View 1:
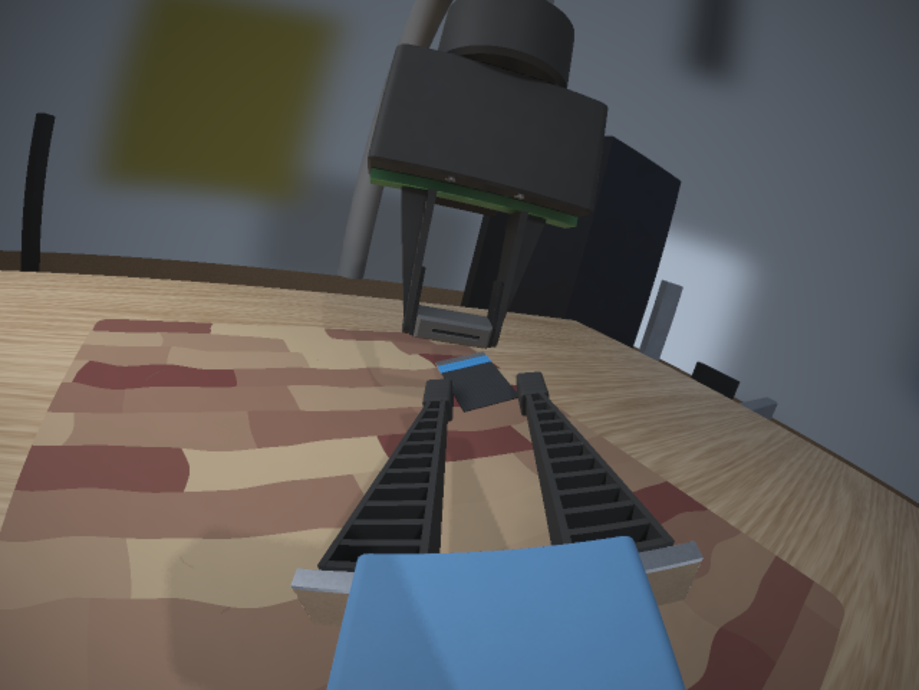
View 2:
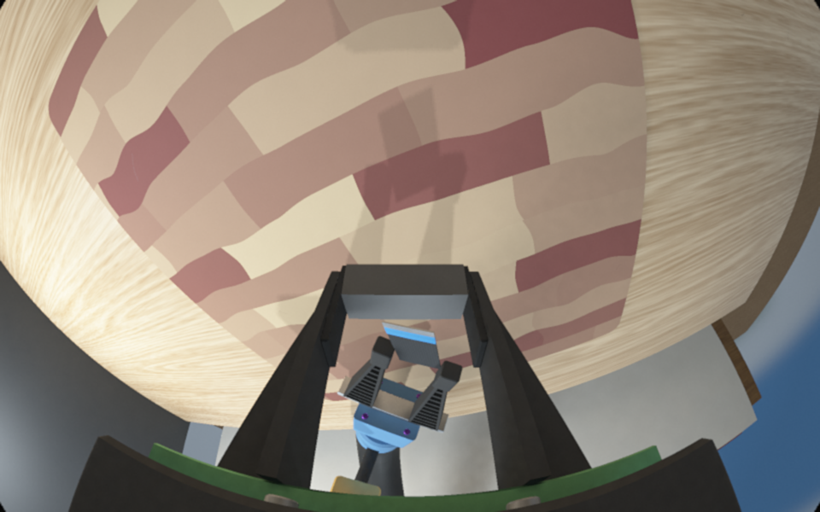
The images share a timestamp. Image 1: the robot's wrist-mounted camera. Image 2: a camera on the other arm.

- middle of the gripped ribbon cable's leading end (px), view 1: (459, 357)
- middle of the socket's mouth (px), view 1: (456, 334)
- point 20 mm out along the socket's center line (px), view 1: (461, 353)
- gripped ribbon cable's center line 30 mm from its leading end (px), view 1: (483, 391)
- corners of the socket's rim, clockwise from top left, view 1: (432, 329), (479, 336), (478, 340), (431, 332)
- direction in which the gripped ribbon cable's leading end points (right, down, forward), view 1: [-0.31, -0.42, 0.86]
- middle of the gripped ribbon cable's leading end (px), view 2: (407, 326)
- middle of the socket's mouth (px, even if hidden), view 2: (408, 305)
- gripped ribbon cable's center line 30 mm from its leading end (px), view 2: (417, 356)
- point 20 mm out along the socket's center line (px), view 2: (408, 332)
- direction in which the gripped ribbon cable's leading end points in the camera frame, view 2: [-0.16, -0.69, -0.71]
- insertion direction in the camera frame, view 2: [0.01, -0.67, -0.74]
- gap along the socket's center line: 20 mm
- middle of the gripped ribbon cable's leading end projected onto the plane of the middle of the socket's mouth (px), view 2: (407, 300)
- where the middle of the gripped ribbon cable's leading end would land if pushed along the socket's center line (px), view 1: (454, 338)

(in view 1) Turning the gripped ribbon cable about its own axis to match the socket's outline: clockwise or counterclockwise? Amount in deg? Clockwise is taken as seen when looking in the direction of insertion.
clockwise, 18°

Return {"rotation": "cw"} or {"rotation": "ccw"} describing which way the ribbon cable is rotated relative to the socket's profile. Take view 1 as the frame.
{"rotation": "ccw"}

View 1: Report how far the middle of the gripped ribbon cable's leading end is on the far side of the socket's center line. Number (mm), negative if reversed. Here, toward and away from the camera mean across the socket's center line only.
+2

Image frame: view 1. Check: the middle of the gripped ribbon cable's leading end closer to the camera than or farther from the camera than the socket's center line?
farther

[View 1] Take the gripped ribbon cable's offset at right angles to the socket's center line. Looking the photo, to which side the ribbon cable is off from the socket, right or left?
Left

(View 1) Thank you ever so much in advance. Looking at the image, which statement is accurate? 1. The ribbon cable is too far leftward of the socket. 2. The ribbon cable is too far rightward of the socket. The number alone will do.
1

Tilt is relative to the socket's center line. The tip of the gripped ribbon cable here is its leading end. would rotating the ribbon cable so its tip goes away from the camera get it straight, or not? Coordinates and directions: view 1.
yes

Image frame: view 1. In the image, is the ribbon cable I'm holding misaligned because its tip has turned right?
No
